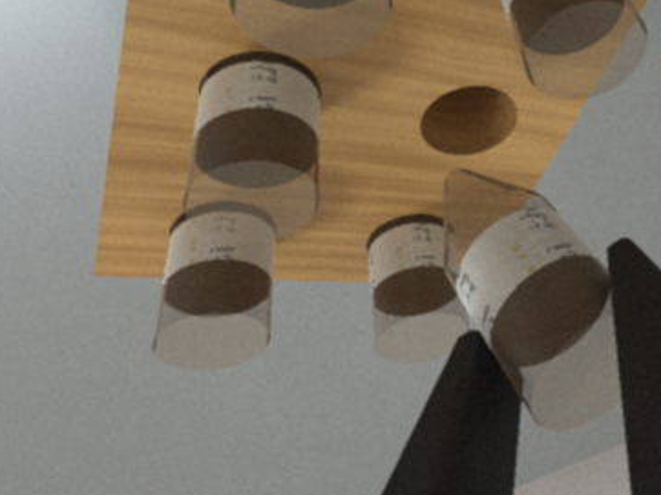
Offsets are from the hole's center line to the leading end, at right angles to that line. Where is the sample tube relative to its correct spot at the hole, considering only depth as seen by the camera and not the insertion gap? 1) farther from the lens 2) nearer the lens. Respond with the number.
2

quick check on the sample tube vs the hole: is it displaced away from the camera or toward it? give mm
toward the camera, 9.0 mm

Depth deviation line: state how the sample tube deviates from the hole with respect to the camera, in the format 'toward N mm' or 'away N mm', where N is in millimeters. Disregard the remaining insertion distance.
toward 9.0 mm

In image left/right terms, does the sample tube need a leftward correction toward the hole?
No

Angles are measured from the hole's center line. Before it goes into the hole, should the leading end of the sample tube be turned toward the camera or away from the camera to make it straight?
toward

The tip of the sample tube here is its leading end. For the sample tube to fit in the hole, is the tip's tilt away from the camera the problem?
Yes

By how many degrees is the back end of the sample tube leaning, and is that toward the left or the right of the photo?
17°, toward the right.

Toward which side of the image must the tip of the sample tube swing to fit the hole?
Right

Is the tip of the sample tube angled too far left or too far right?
Too far left
